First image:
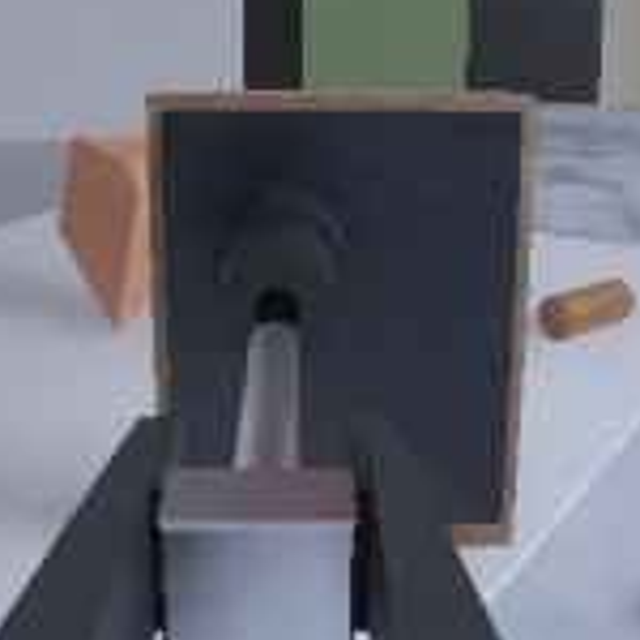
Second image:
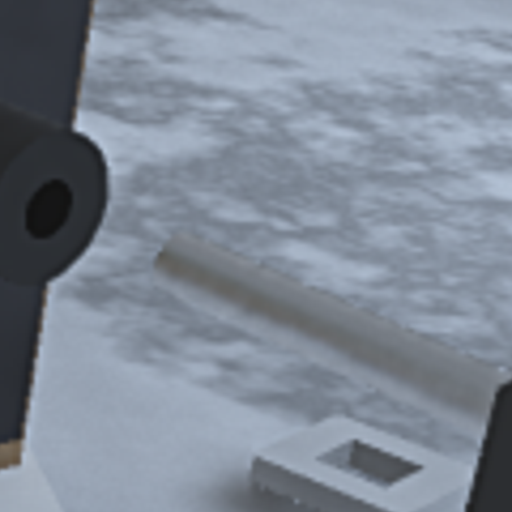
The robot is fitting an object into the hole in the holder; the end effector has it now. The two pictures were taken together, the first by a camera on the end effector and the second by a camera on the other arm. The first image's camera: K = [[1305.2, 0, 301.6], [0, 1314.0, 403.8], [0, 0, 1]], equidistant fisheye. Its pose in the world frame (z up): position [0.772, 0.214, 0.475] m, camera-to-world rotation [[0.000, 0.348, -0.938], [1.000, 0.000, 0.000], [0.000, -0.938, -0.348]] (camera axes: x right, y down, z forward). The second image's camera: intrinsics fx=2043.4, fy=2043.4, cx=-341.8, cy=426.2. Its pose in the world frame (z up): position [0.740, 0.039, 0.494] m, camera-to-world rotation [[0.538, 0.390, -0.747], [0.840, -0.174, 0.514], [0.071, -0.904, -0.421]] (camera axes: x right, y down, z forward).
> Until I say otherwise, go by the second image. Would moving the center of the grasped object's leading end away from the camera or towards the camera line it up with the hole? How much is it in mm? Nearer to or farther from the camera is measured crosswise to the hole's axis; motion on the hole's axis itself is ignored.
0.3 mm away

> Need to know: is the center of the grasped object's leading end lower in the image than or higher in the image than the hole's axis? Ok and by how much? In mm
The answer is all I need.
0.7 mm higher
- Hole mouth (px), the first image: (277, 309)
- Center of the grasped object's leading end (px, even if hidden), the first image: (274, 344)
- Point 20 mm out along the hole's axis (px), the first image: (274, 348)
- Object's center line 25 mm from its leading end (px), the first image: (270, 404)
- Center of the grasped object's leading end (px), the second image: (171, 259)
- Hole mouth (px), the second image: (48, 209)
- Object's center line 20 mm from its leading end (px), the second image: (308, 321)
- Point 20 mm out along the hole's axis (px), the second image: (168, 264)
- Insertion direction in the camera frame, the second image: [-0.54, -0.39, 0.75]
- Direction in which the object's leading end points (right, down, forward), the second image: [-0.54, -0.39, 0.75]
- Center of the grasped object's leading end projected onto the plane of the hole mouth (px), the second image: (49, 204)
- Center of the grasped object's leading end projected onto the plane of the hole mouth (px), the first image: (277, 305)
